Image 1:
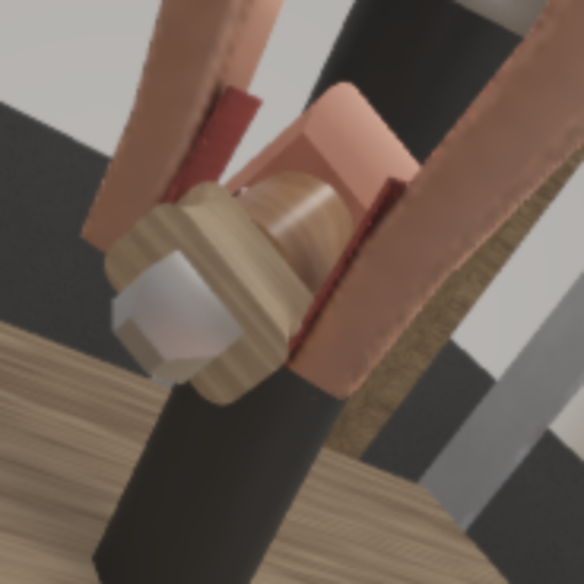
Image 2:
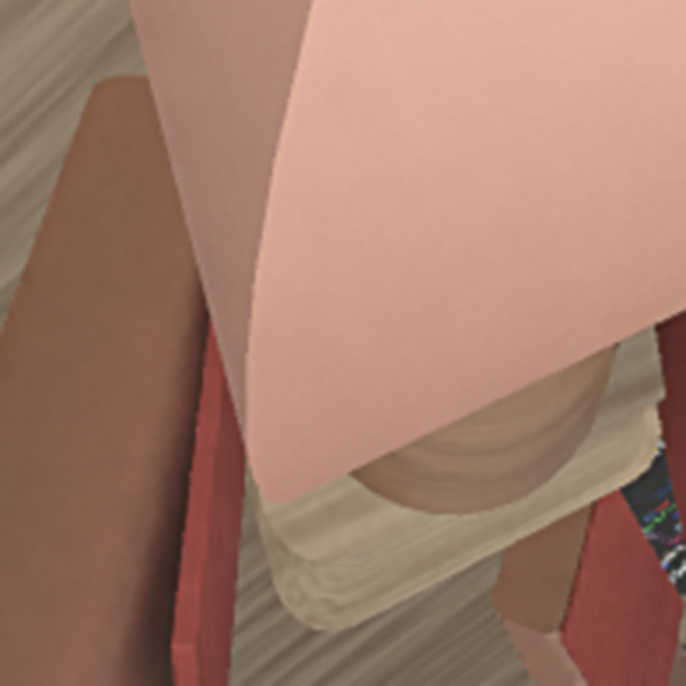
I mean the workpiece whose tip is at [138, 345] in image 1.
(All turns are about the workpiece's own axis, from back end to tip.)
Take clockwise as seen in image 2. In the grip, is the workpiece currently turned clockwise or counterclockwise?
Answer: Counterclockwise

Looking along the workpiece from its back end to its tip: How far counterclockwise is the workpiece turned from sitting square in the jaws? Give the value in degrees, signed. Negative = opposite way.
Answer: 21
